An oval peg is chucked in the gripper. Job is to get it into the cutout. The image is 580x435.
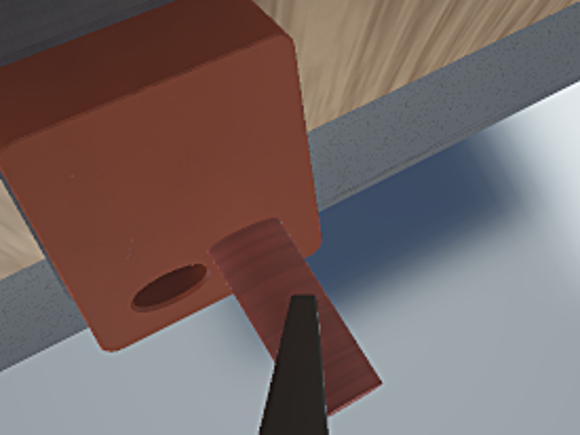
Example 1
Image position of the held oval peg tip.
[243, 234]
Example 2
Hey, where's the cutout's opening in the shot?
[172, 288]
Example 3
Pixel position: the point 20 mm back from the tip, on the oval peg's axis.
[296, 319]
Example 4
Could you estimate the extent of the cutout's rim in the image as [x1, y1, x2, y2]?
[134, 266, 208, 309]
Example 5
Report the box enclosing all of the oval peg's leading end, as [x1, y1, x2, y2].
[208, 217, 277, 251]
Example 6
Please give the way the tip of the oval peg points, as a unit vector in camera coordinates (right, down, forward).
[-0.52, -0.82, 0.23]
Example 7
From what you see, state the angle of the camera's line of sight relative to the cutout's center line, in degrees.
48.5
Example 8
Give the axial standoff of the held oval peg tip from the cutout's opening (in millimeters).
16.3
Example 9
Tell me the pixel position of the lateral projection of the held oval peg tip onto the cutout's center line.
[201, 337]
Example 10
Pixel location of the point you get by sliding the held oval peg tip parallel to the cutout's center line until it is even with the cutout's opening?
[209, 186]
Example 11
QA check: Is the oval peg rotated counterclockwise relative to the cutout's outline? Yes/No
No
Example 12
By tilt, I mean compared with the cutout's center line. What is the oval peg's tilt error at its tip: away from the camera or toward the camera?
The tip is off by 22.2° toward the camera.
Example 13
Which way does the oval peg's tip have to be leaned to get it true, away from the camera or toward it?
Away
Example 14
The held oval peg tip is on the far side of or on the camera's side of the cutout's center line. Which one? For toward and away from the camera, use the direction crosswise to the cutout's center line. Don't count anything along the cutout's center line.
Camera's side
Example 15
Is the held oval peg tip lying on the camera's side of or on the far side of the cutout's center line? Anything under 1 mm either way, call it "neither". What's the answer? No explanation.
Camera's side
